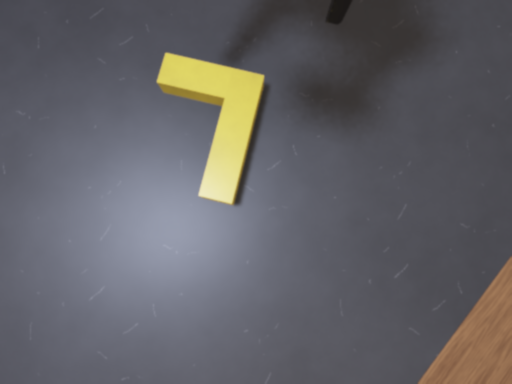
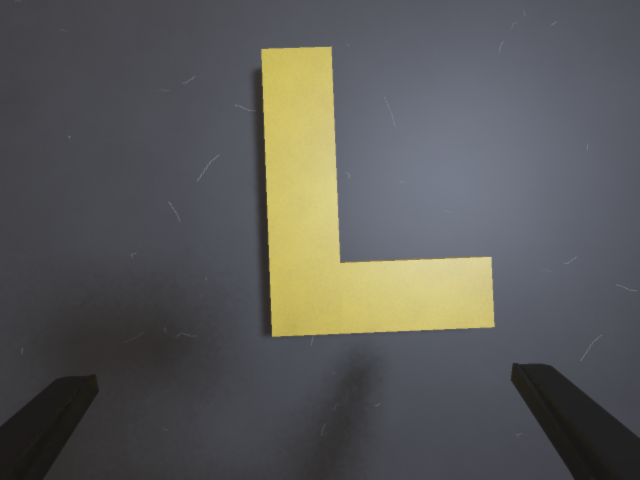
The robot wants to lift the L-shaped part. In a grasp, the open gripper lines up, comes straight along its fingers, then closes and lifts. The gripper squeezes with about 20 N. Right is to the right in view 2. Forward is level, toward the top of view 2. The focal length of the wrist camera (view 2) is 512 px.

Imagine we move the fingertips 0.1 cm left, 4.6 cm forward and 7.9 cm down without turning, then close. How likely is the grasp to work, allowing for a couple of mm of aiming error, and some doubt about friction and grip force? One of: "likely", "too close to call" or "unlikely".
likely

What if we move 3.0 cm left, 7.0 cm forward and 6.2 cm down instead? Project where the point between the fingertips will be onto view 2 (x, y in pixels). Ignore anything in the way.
(217, 119)

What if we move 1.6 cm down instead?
(306, 360)

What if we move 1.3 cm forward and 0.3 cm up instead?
(306, 318)

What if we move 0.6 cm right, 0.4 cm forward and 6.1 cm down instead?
(325, 317)

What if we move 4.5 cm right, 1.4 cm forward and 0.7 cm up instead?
(530, 315)

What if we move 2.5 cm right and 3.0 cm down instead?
(399, 349)
